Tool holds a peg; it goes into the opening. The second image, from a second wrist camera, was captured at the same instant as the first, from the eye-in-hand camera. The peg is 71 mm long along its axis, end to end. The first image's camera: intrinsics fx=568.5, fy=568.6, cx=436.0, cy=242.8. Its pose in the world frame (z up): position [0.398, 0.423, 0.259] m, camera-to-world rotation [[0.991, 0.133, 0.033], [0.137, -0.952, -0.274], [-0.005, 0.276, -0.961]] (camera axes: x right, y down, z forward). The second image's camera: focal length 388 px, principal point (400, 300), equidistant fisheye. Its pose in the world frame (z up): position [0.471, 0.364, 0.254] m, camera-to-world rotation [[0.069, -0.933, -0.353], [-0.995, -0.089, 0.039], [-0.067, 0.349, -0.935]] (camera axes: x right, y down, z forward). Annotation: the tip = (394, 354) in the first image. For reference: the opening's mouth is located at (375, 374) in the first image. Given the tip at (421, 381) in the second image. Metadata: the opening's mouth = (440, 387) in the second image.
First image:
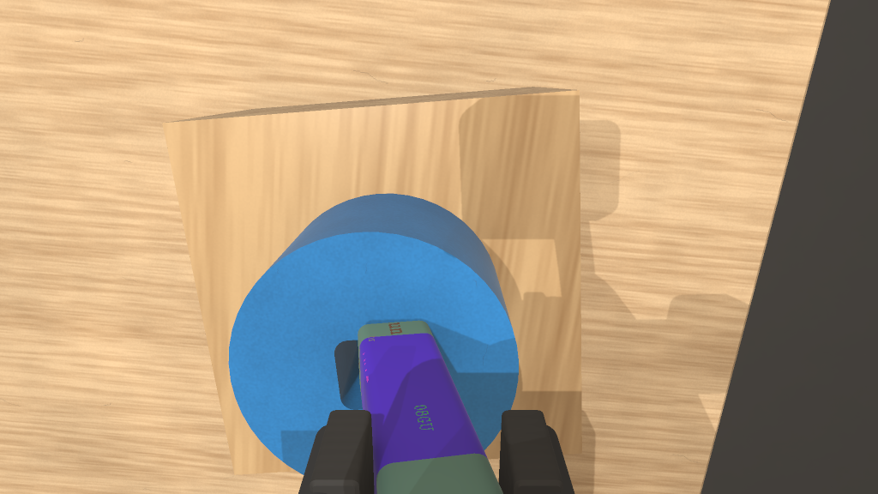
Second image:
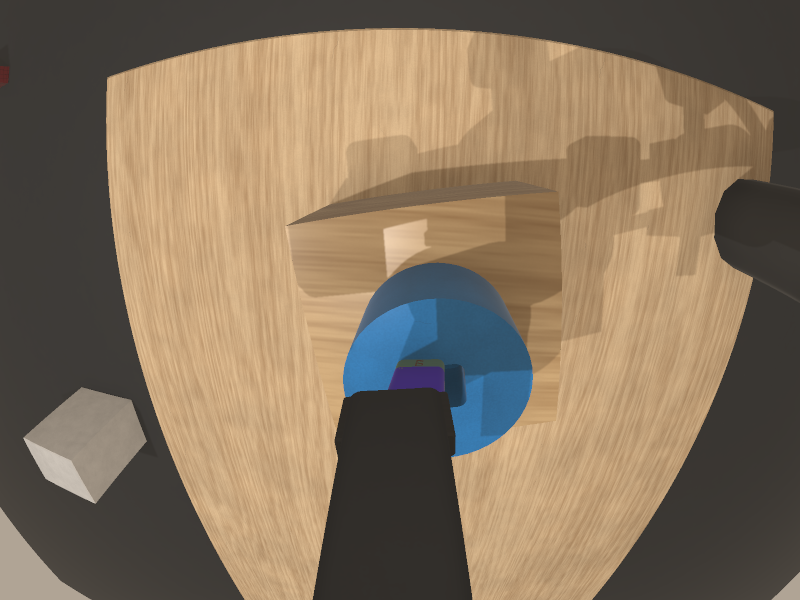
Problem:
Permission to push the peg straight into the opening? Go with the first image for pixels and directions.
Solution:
No. Swing the peg's rear end 10° left and 4° to the far side, pivoting on its tip. Roll it 4° counterclockwise, as seen from its rear end. Shift the peg 3.5 mm left and 7.6 mm to the far side. Then guide it straight in.
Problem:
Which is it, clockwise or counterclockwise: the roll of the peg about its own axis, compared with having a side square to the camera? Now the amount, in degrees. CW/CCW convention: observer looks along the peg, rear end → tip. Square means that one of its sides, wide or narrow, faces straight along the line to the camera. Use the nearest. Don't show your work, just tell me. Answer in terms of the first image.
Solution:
12° clockwise
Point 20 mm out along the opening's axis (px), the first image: (365, 420)
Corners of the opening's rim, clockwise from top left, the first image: (332, 341), (411, 336), (417, 405), (342, 410)
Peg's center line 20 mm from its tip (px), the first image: (405, 396)
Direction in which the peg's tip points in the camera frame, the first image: [-0.18, -0.24, 0.95]
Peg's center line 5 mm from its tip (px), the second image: (420, 386)
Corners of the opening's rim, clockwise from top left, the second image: (411, 368), (463, 362), (467, 405), (417, 410)
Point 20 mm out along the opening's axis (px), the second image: (441, 420)
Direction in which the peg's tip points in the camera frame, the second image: [0.11, -0.17, 0.98]
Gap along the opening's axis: 2.8 mm
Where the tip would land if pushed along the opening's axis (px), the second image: (421, 377)
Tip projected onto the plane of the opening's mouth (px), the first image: (395, 349)
